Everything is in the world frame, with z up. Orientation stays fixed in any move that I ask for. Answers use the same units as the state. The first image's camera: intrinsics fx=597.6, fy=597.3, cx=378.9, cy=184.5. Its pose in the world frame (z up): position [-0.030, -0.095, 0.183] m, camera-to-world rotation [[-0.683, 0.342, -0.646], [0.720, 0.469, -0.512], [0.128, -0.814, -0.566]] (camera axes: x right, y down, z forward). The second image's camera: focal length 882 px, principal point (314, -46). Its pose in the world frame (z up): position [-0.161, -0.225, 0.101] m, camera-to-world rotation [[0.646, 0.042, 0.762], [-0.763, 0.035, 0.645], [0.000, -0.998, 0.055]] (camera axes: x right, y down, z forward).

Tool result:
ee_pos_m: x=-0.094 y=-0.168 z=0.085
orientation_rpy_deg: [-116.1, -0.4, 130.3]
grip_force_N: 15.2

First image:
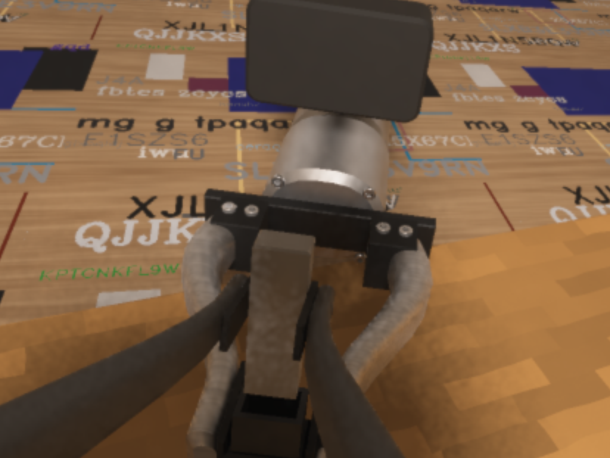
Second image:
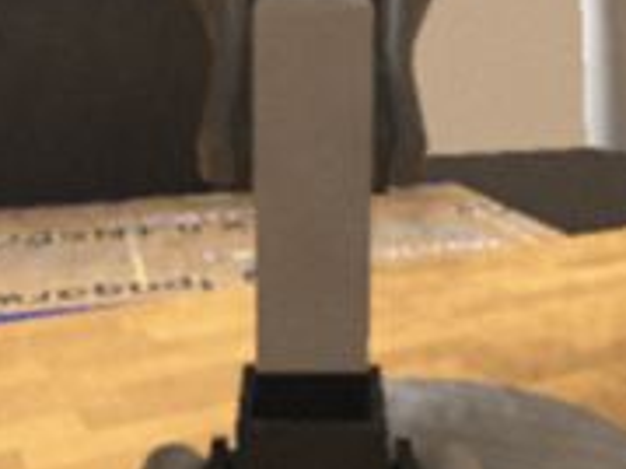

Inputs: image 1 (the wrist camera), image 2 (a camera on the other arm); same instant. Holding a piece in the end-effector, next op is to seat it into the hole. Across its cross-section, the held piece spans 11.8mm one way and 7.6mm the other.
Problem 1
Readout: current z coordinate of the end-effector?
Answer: 0.085
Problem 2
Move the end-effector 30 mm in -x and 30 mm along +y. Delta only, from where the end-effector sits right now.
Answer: x=-0.030 y=0.030 z=0.000
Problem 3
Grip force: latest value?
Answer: 15.2 N
